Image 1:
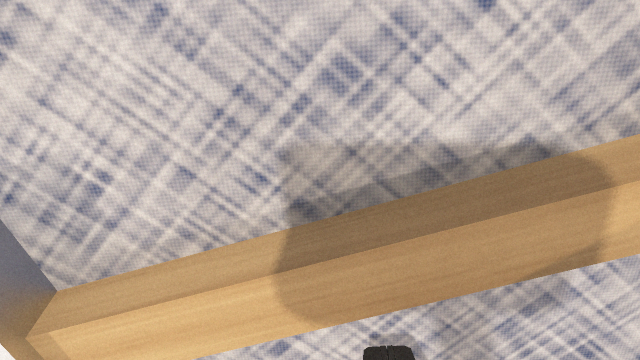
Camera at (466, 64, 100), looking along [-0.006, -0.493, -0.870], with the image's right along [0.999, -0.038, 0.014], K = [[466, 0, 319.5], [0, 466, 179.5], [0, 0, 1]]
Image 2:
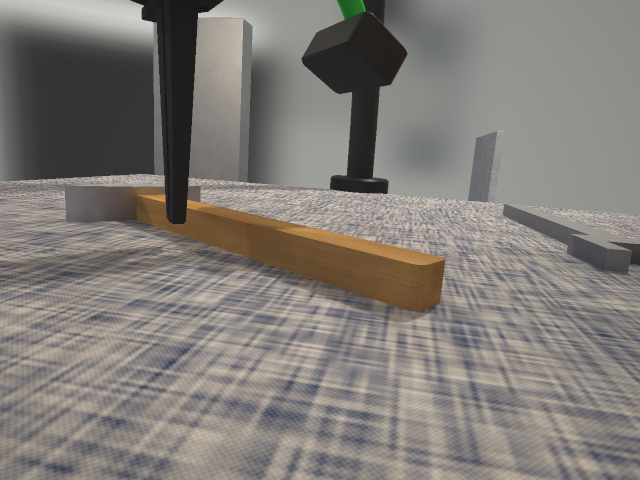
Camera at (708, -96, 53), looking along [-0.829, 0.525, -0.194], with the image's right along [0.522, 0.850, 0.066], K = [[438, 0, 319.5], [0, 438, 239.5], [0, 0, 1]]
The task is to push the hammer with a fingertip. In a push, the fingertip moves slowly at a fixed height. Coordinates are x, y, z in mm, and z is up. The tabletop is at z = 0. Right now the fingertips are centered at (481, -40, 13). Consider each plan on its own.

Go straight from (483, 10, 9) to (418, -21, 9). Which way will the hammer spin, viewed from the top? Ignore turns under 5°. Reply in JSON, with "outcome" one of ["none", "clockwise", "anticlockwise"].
{"outcome": "clockwise"}

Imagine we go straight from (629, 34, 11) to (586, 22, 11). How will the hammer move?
It slides along with almost no turn.

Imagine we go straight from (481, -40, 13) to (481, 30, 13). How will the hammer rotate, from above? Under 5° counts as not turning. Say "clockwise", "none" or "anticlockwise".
anticlockwise

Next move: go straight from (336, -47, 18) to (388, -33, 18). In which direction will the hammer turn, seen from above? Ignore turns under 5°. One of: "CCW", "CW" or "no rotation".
no rotation

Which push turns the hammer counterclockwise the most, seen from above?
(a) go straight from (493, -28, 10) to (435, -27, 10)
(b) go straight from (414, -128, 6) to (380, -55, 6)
(a)

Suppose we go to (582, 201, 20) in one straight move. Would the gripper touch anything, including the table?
Yes

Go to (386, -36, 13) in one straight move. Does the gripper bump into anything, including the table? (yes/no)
yes
